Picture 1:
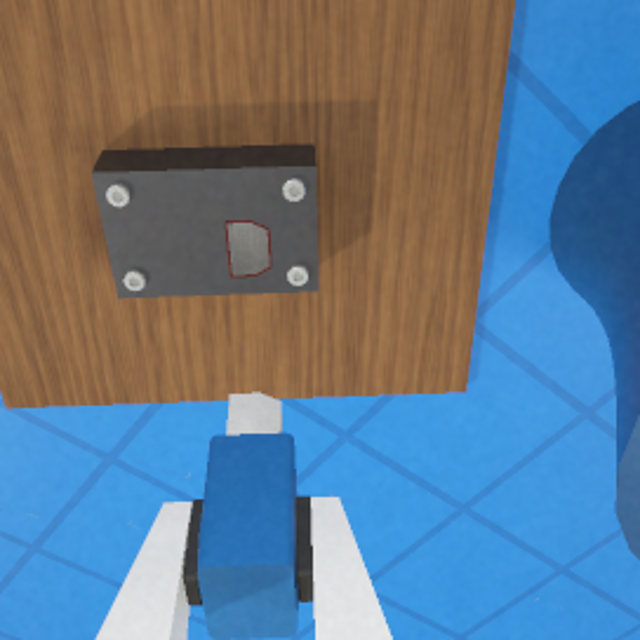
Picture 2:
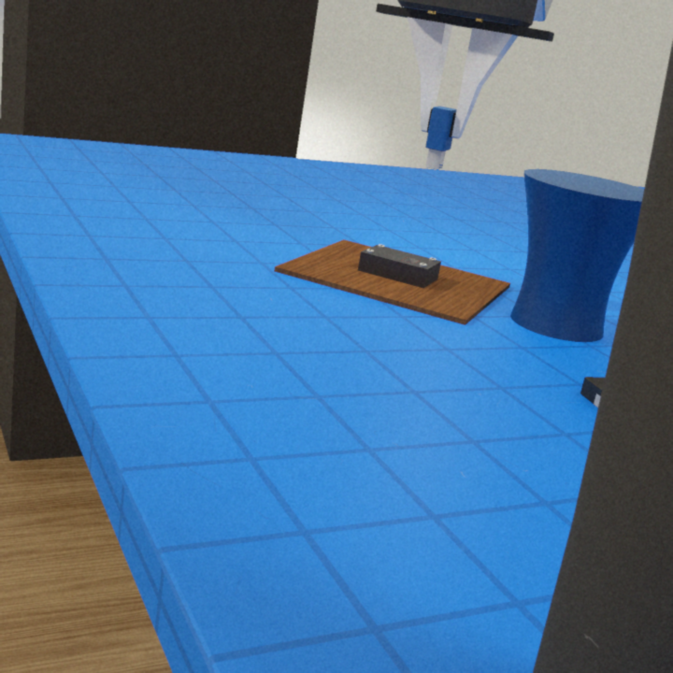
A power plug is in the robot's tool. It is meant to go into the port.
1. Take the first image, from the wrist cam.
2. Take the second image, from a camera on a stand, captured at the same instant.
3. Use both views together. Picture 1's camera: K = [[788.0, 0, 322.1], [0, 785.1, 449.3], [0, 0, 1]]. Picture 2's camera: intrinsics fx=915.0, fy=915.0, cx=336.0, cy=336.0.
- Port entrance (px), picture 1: x=249, y=249
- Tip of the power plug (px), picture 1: x=257, y=421
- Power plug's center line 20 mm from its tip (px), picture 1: x=254, y=495
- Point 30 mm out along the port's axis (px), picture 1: x=244, y=309
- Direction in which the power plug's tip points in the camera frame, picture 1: [-0.03, -0.67, 0.75]
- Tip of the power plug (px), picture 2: x=434, y=167
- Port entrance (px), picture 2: x=410, y=260
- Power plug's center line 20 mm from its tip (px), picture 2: x=439, y=140
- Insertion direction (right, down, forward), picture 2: [-0.16, 0.93, 0.33]
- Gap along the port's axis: 71.5 mm
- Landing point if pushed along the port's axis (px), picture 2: x=416, y=261
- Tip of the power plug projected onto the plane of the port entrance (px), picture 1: x=265, y=247
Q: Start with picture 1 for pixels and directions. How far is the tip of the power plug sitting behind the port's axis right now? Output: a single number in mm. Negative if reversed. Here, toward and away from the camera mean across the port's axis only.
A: -0.8
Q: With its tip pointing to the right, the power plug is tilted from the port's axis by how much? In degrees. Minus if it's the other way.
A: 0
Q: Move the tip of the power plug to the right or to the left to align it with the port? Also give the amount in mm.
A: Left, 4.2 mm
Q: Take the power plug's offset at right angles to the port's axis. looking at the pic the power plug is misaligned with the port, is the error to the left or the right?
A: to the right
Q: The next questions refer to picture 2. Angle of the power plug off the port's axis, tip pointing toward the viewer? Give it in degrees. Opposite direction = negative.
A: -1
